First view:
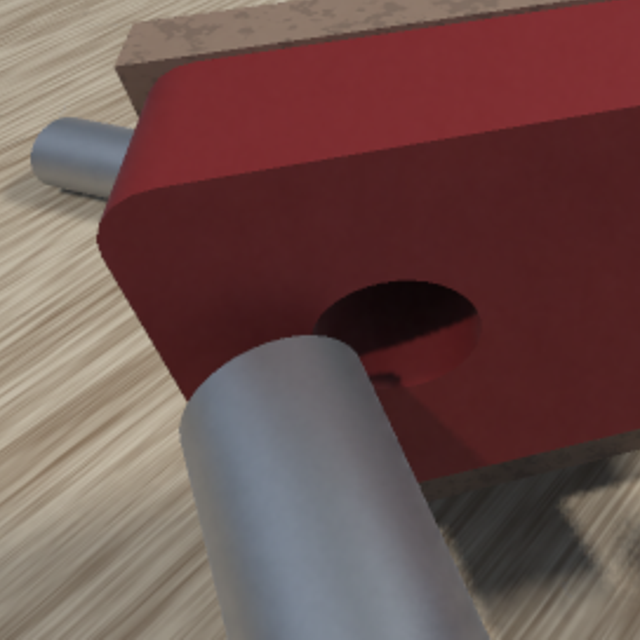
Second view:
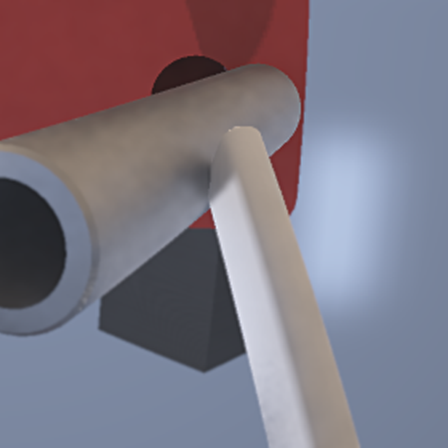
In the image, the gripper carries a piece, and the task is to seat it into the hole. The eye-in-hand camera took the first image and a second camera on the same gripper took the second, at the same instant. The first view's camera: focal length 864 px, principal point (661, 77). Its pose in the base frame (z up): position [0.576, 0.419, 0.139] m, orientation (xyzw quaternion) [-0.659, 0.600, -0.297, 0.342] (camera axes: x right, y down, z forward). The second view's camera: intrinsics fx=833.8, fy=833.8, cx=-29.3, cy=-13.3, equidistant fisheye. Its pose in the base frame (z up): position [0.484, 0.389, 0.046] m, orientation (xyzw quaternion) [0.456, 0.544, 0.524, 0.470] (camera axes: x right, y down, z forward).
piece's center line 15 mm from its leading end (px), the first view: (322, 533)
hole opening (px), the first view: (398, 337)
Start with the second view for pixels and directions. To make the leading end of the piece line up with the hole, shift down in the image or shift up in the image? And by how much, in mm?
0.9 mm up
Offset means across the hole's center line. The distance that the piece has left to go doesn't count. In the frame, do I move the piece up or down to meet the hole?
up
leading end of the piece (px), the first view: (276, 403)
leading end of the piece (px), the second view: (257, 108)
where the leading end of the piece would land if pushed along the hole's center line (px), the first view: (281, 358)
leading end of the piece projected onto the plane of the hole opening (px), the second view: (253, 104)
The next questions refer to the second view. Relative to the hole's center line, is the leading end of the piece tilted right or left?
right
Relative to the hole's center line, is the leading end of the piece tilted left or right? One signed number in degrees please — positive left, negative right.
-19.8
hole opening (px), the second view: (194, 100)
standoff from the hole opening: 5.3 mm
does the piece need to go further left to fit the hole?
yes
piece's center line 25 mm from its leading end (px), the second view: (223, 127)
